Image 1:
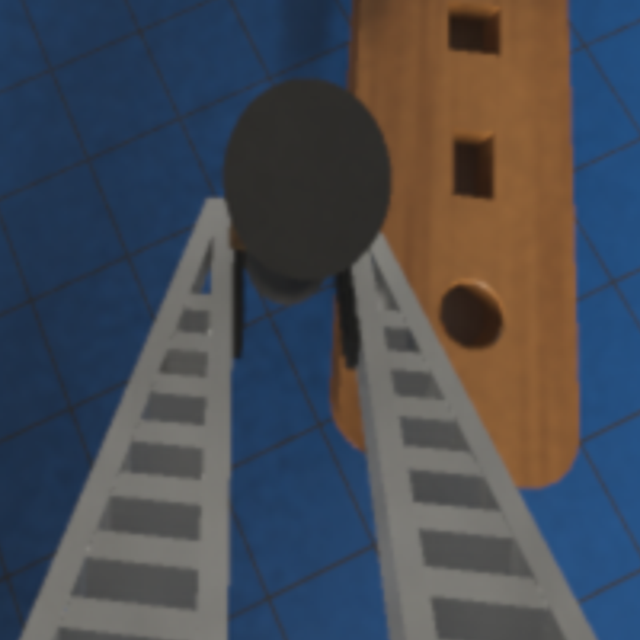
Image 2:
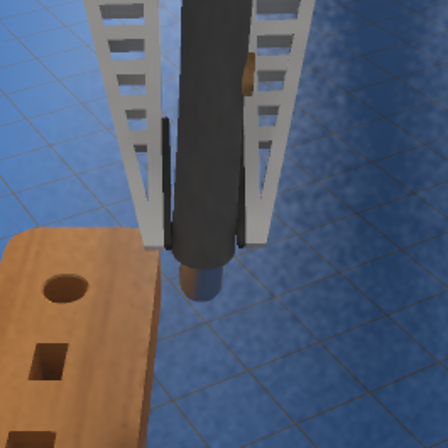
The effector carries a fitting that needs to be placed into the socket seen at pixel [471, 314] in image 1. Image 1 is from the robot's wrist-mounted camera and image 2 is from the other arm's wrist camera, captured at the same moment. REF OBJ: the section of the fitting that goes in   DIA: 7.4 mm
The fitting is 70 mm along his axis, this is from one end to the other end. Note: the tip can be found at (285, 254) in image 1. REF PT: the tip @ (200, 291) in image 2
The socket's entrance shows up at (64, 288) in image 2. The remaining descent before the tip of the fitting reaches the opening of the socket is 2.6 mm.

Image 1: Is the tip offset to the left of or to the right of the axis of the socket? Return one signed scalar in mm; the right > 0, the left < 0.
-23.3
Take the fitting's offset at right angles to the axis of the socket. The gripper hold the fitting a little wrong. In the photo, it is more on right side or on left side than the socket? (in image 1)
Left side
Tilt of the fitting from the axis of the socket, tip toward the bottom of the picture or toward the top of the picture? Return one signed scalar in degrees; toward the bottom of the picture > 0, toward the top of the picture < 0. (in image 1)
0
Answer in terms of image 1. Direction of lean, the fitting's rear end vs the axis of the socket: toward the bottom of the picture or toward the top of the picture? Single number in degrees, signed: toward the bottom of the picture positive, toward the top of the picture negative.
0
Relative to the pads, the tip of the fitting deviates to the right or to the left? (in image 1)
right
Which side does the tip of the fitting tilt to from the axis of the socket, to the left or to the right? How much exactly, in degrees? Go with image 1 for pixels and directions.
right, 3 degrees
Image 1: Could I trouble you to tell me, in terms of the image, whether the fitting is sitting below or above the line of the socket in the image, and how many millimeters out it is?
Above, 7.2 mm
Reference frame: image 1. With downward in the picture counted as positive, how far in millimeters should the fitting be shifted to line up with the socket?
+7.2 mm
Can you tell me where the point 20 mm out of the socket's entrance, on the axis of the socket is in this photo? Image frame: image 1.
(518, 311)
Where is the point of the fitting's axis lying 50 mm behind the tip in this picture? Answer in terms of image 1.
(296, 210)
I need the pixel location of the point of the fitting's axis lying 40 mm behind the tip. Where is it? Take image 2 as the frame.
(213, 61)
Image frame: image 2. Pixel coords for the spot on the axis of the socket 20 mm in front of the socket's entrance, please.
(50, 189)
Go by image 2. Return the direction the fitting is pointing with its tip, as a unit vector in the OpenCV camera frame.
[-0.03, 0.70, 0.71]
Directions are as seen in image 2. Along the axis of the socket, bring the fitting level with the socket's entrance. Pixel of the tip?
(200, 303)
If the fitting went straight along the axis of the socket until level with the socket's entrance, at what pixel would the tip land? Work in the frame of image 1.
(283, 256)
